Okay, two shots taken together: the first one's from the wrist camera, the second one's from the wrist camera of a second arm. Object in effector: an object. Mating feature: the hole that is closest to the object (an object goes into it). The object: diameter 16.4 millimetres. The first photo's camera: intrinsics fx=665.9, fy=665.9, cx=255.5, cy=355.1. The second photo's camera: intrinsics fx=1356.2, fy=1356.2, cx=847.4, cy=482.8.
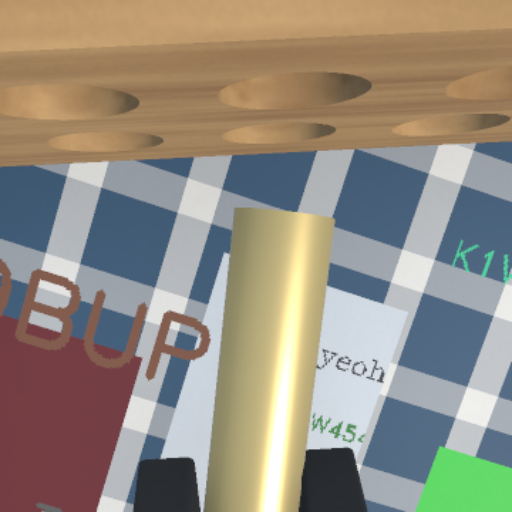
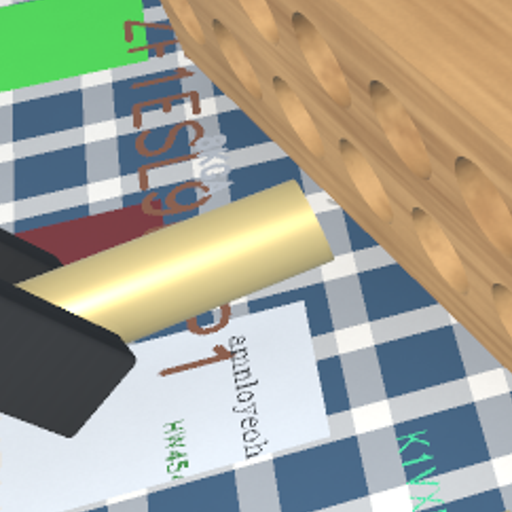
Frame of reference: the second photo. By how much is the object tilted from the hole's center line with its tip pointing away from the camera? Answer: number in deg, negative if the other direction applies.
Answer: -8
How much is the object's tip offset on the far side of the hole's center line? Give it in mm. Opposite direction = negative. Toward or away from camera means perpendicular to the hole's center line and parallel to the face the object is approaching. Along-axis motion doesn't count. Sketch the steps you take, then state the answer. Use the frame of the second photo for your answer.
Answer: The second photo: tip at (314, 220), hole at (366, 181)
The first photo: tip at (284, 213), hole at (278, 133)
Let g be the gap along the axis, d the offset away from the second photo's camera, and s the offset downward in the second photo
s ≈ 1.9 mm
In the second photo it looks 12.0 mm out along the axis: 0.97 g + 0.24 d = 12.0
In the first photo it looks 0.4 mm across the axis (right is positive): -0.83 d + 0.56 s = 0.4
Solving: g = 12.2 mm, d = 0.8 mm
=> +0.8
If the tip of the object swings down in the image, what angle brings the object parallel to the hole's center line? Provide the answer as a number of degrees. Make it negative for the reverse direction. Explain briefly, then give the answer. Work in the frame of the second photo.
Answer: Tip at (314, 220)
30 mm back along its center line: (155, 282)
If it were straight, that would be at (164, 295)
The difference has a component of 16.0 px up in the image
At about 5.88 px/mm, that's 16.0 / 5.88 = 2.7 mm
Its rear end leans asin(2.7 / 30) = 5° that way, so its tip points down in the image
=> -5
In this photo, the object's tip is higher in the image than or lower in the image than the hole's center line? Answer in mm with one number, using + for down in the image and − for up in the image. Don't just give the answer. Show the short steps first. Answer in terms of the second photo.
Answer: Tip at (314, 220), hole at (366, 181)
Gap along the axis ≈ 12.1 mm
Pushed straight in, it lands at (370, 191)
Its miss has a component of 10.7 px down in the image
Scale that way ≈ 5.51 px/mm
Offset = 10.7 / 5.51 = 1.9 mm
=> +1.9
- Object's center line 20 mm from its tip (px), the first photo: (270, 335)
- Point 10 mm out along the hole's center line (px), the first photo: (281, 199)
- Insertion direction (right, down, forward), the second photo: [0.74, -0.53, 0.41]
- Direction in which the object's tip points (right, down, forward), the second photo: [0.84, -0.44, 0.32]
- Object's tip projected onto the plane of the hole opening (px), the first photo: (281, 136)
